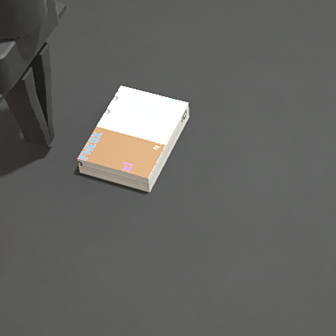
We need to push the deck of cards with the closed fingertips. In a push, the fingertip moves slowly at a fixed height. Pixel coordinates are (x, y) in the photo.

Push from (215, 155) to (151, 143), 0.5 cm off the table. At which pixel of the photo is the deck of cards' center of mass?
(134, 137)

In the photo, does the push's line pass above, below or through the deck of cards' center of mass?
Through it

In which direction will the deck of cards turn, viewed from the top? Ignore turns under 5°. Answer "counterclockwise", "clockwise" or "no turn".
no turn
